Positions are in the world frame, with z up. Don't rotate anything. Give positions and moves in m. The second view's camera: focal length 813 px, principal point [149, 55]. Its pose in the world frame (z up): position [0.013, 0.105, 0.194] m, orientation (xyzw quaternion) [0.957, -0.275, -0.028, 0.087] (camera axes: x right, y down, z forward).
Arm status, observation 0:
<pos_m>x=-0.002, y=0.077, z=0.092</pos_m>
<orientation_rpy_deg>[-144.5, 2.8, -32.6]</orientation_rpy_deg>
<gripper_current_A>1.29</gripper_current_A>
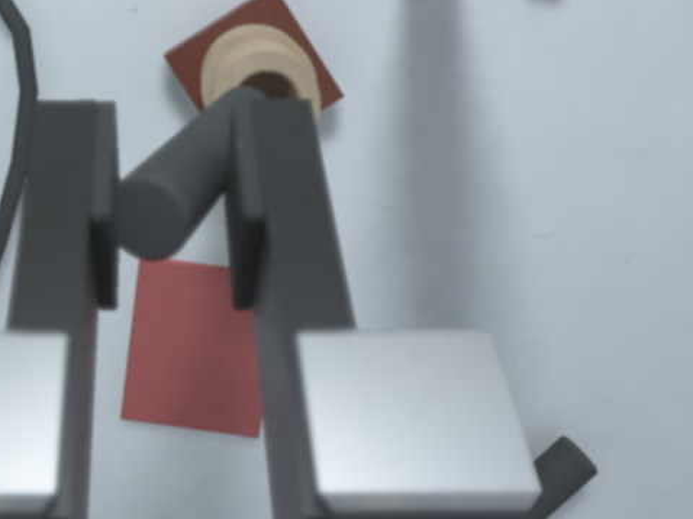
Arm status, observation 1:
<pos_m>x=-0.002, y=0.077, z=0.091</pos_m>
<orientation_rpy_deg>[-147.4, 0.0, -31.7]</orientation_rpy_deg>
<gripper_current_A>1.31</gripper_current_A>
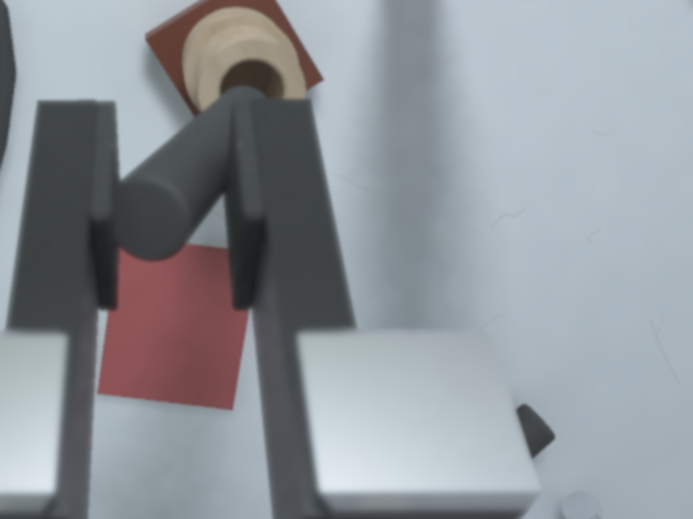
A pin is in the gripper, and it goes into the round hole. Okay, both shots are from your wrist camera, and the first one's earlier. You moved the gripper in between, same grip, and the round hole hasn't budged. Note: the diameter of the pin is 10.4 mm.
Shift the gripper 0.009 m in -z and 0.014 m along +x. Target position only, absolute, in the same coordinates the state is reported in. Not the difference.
x=0.012, y=0.077, z=0.082
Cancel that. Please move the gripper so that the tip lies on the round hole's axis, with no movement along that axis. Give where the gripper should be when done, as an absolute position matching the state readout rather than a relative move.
x=0.001, y=0.076, z=0.091
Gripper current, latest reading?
1.31 A
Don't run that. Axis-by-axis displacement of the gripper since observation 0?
x=0.000, y=0.000, z=-0.001
